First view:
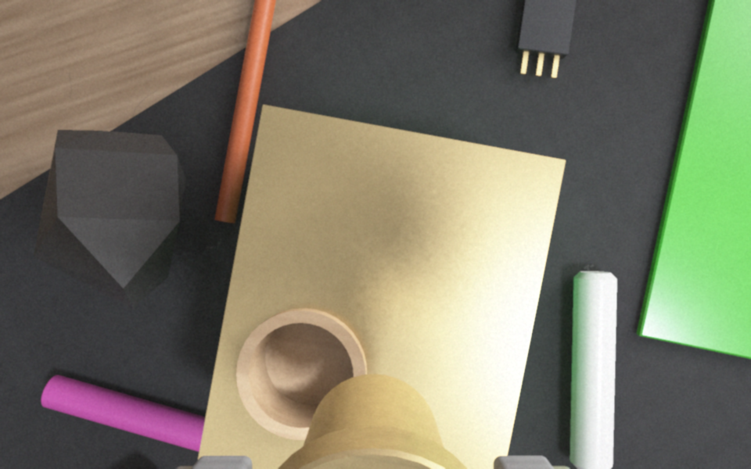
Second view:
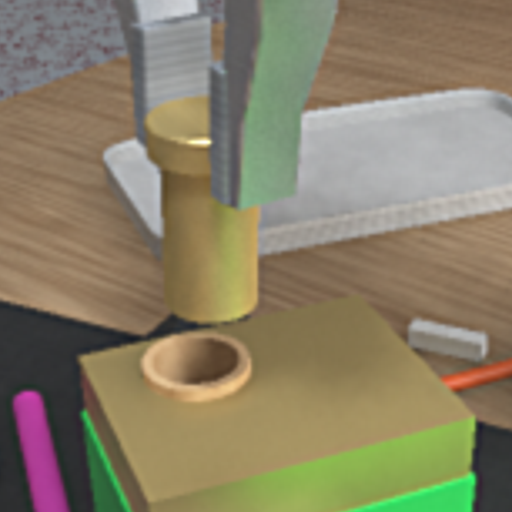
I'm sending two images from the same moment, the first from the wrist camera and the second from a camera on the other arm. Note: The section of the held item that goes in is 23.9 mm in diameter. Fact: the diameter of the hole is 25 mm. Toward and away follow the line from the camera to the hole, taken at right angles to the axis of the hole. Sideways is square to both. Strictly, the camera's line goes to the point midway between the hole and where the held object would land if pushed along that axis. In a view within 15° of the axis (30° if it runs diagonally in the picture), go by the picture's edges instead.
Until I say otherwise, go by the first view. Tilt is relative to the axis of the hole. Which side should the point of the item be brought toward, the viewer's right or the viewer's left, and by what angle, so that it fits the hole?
The viewer's right, 2°

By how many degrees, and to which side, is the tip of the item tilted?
2° to the left

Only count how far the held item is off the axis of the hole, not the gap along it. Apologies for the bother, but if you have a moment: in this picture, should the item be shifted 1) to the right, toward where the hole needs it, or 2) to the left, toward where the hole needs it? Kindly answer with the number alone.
2

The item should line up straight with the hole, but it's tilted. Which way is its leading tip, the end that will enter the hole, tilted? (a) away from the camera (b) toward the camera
a
